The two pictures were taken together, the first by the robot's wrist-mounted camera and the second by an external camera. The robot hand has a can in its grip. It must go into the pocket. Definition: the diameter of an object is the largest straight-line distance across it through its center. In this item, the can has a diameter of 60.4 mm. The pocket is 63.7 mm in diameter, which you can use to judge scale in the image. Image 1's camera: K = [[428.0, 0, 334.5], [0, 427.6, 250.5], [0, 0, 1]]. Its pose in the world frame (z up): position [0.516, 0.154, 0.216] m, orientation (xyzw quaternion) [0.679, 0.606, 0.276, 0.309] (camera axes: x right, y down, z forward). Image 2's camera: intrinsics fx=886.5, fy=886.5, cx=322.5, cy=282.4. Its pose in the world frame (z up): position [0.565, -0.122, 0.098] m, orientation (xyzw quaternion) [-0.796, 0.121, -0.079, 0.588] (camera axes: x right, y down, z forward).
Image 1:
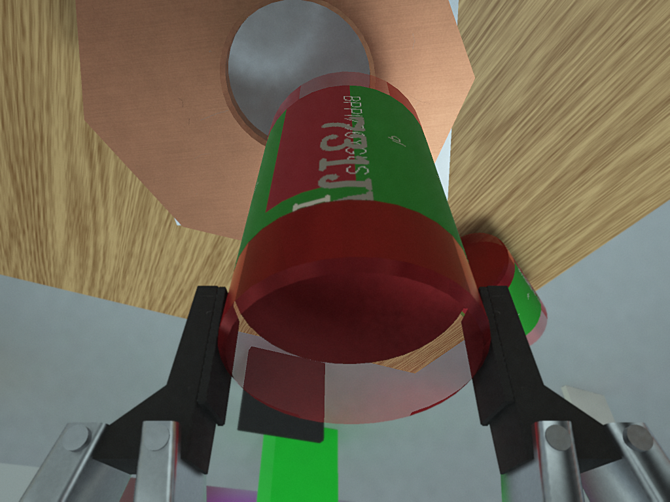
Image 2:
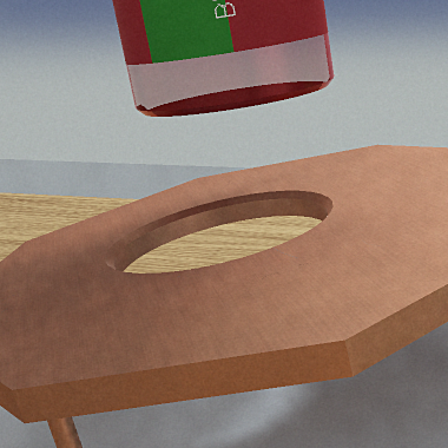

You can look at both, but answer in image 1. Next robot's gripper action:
Tilt the can's rear end 4° towards the camera, pivoting on its leading end. Shift the can 23.2 mm left and 11.6 mm towards the camera. Then slide it straight in.
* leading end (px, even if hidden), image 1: x=345, y=147
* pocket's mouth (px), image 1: x=297, y=83
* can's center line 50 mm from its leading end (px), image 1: x=348, y=225
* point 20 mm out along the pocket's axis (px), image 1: x=293, y=99
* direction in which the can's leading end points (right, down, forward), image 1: [0.00, -0.66, 0.75]
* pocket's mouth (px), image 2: x=219, y=227
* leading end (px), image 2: x=236, y=97
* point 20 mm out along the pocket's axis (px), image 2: x=202, y=161
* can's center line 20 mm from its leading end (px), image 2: x=224, y=30
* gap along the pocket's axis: 32.4 mm
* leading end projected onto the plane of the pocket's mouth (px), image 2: x=261, y=199
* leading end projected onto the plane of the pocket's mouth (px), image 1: x=345, y=118

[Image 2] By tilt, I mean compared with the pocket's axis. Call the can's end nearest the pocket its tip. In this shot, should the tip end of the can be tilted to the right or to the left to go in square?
It should be tilted to the right.

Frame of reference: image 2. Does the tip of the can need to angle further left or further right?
Further right
